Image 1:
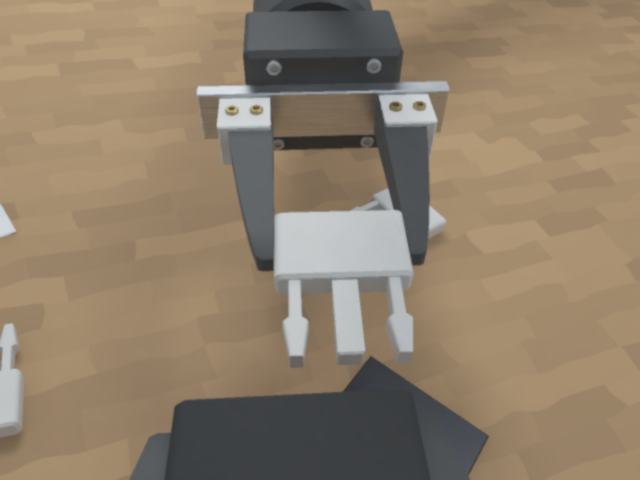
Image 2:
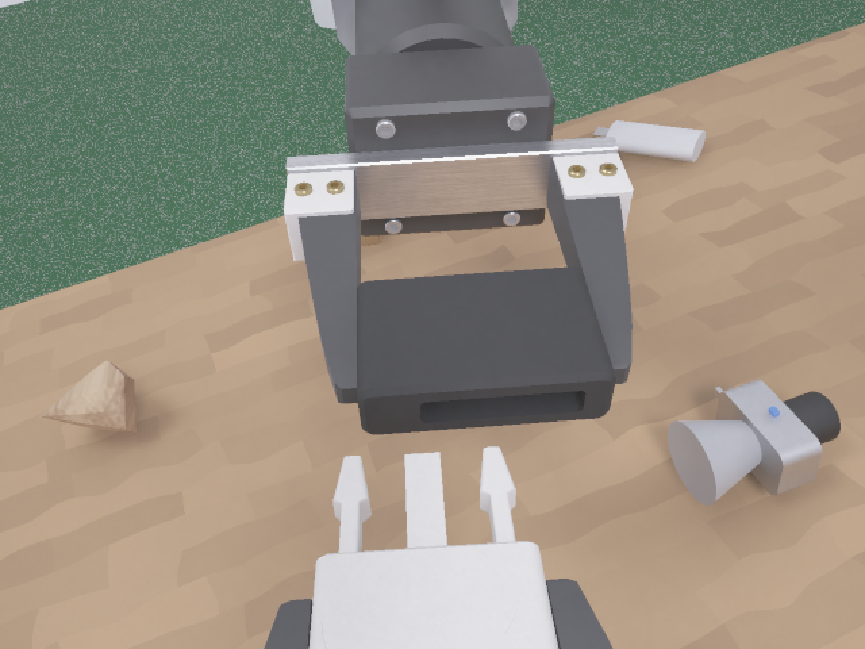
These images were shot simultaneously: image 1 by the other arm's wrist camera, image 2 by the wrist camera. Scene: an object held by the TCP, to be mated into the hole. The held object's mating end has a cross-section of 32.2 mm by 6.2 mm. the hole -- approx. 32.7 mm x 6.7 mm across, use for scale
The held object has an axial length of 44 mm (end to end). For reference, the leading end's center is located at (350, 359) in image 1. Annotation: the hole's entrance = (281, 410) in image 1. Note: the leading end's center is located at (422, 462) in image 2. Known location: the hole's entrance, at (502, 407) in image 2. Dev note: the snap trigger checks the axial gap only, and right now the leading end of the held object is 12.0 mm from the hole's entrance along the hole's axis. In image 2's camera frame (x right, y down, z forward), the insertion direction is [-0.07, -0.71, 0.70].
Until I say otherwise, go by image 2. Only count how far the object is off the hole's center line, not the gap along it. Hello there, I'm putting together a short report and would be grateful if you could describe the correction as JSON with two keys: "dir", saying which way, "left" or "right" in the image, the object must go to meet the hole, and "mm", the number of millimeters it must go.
{"dir": "right", "mm": 16.6}

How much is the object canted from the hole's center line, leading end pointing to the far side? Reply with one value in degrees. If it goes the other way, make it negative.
8

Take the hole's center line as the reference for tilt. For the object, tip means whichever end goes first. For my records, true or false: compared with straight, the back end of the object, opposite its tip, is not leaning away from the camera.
True
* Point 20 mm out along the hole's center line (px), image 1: (279, 337)
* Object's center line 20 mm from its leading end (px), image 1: (344, 289)
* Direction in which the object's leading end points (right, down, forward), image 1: [0.05, 0.77, -0.63]
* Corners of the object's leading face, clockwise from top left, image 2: (343, 456), (500, 446), (499, 469), (347, 478)
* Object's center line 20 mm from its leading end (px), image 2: (427, 553)
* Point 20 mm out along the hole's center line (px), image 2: (517, 494)
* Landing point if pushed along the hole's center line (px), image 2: (419, 412)
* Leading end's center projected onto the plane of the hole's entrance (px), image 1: (356, 405)

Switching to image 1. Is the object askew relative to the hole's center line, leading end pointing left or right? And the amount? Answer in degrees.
1° left

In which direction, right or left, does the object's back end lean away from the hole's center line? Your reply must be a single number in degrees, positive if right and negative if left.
1

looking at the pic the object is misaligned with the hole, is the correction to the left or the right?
to the left

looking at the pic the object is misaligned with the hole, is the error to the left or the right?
to the right
